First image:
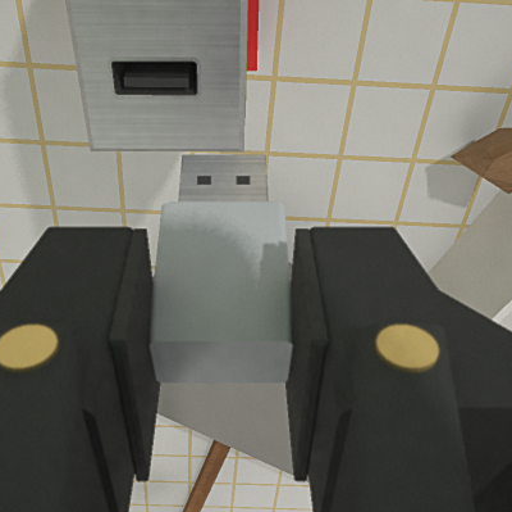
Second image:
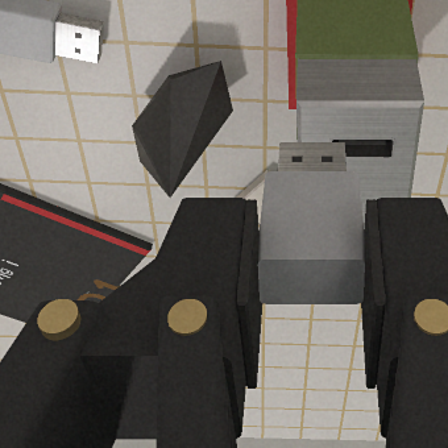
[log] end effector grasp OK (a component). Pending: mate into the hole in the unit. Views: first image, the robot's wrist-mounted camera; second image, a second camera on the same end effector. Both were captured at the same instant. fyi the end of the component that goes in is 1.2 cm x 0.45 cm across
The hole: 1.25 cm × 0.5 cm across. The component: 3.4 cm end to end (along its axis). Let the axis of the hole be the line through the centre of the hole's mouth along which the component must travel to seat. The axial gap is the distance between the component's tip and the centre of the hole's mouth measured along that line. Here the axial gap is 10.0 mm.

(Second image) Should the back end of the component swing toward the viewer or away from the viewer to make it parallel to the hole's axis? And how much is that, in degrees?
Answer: Away, 11°
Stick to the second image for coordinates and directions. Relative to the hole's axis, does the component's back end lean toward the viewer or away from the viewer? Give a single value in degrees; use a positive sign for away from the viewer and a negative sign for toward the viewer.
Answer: -11
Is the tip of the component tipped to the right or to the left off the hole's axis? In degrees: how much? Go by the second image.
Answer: Left, 1°
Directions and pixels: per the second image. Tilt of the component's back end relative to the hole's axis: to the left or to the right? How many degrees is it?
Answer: Right, 1°
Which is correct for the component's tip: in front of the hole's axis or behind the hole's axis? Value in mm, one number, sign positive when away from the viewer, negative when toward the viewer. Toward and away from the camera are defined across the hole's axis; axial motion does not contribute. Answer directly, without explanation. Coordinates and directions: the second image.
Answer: -9.4
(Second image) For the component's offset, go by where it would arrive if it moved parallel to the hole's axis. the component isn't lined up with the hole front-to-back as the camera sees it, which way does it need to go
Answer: back, away from the camera
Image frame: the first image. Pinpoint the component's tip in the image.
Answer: [224, 166]
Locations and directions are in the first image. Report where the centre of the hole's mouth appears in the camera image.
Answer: [155, 78]
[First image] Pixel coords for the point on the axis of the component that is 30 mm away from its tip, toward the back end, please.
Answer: [221, 337]
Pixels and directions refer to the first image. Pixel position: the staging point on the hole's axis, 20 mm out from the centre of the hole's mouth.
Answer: [139, 137]
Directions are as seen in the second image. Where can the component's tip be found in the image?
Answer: [312, 151]
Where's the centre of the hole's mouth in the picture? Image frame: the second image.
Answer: [362, 148]
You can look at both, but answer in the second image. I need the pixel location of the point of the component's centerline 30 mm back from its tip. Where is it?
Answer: [311, 265]
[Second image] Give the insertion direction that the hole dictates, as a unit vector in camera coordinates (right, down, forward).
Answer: [0.00, -0.64, 0.77]
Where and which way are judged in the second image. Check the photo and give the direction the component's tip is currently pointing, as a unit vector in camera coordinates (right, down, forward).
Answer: [0.00, -0.47, 0.88]
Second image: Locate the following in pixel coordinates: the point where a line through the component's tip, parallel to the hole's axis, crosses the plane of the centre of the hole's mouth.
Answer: [312, 115]
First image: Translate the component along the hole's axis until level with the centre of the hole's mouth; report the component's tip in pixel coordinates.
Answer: [224, 136]
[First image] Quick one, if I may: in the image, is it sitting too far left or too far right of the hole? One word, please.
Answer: right
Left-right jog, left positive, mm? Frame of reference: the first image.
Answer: 11.6 mm
